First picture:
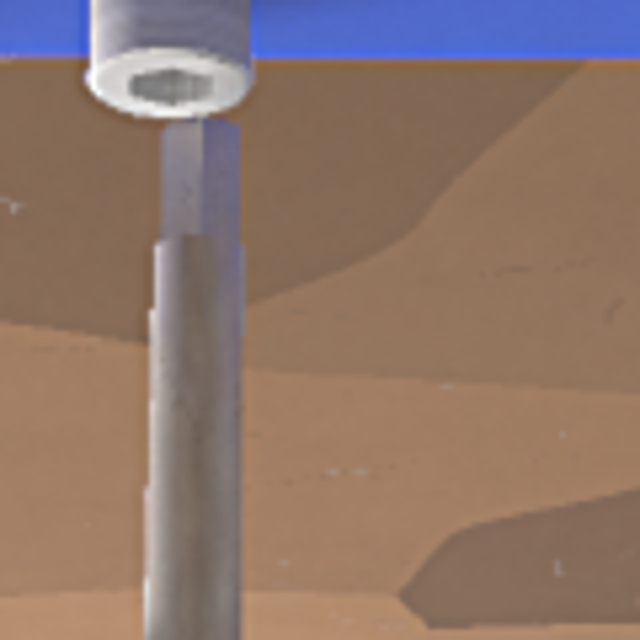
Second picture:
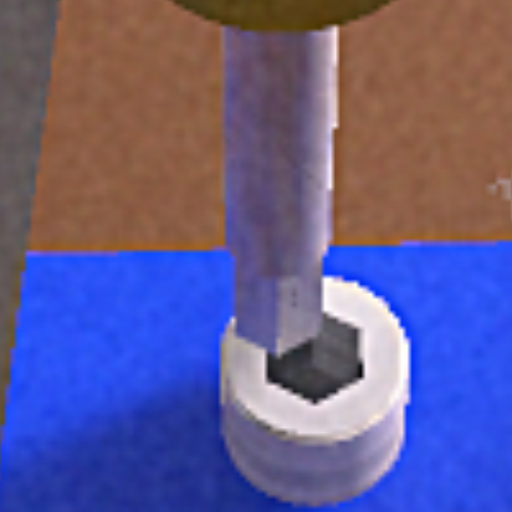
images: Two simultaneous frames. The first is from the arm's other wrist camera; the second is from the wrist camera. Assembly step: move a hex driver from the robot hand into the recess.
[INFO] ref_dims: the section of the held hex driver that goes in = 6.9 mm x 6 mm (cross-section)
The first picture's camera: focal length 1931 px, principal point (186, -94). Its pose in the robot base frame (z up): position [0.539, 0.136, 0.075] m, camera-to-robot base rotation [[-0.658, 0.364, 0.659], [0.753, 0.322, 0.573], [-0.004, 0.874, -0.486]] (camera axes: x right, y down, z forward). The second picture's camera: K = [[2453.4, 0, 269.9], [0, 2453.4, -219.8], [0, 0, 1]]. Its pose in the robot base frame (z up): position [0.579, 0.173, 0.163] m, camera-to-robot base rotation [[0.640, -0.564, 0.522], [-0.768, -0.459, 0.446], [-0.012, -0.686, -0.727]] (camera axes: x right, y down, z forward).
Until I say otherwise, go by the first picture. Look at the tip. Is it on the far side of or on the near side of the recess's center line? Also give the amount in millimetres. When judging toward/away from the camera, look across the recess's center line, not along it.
1 mm to the far side

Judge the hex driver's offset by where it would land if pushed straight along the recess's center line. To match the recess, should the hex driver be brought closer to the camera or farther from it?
Closer

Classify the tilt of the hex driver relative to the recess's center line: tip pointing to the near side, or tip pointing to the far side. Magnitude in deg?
0 degrees

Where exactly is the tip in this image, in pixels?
(202, 129)

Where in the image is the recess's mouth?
(170, 87)

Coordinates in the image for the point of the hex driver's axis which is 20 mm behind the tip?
(197, 378)

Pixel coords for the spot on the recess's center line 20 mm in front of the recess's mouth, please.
(168, 332)

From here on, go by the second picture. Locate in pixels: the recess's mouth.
(313, 354)

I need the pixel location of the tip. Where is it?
(276, 314)

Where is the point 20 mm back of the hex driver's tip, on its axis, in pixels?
(278, 145)

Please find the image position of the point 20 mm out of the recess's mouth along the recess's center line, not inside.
(313, 190)

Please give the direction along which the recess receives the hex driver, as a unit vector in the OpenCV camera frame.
[0.01, 0.69, 0.73]

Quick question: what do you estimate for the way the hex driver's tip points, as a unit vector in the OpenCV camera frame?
[0.00, 0.69, 0.73]

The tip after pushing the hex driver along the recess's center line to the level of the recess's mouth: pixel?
(276, 337)

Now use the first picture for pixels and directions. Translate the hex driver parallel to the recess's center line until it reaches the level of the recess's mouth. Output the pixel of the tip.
(202, 94)
